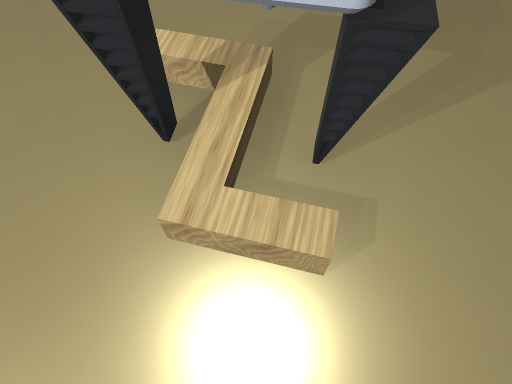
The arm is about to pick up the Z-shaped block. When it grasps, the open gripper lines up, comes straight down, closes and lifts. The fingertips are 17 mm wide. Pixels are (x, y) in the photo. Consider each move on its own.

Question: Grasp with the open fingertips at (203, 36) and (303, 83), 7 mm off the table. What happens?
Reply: It slips out as the fingers close.

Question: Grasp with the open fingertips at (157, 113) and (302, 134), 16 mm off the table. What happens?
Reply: It's held firmly, and lifts cleanly.

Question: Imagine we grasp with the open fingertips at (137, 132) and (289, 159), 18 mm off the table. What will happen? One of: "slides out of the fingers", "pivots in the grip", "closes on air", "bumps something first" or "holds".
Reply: holds

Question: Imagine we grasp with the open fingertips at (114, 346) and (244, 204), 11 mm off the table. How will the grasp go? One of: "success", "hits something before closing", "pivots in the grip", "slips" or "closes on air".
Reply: hits something before closing

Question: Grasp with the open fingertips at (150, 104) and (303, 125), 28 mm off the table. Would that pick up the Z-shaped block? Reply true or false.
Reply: false

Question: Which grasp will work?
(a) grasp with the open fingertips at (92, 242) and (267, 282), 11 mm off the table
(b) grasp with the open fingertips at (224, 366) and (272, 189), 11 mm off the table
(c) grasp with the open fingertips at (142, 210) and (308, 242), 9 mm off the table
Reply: (b)
